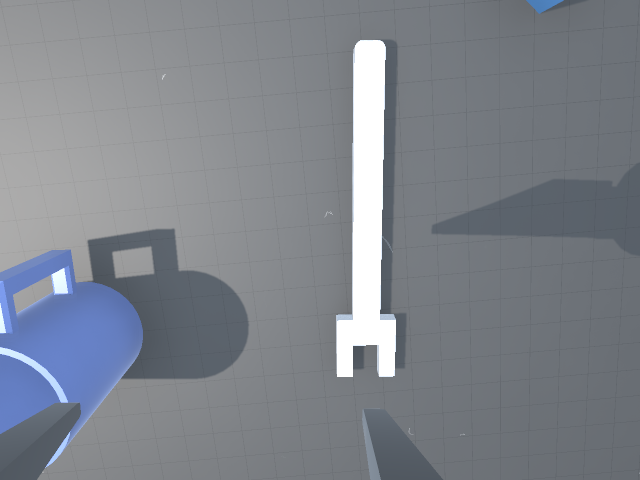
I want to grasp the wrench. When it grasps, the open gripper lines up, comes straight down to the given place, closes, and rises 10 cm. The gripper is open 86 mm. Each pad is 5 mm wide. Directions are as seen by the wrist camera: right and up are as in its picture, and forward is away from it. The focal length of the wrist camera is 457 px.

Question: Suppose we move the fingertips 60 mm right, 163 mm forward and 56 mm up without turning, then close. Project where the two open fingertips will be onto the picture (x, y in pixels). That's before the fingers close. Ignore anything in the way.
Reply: (299, 233) and (429, 236)

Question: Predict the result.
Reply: It's held firmly, and lifts cleanly.

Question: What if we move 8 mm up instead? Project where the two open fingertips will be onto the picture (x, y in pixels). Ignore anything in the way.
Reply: (80, 380) and (362, 386)

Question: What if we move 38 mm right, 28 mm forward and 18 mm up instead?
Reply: (223, 330) and (457, 336)

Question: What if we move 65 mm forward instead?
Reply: (156, 354) and (349, 358)

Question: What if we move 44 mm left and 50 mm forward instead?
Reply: (37, 364) and (246, 368)

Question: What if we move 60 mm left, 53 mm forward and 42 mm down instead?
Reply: (4, 461) and (209, 464)

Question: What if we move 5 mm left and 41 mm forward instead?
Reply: (123, 369) and (341, 374)

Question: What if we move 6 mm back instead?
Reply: (70, 415) and (364, 421)
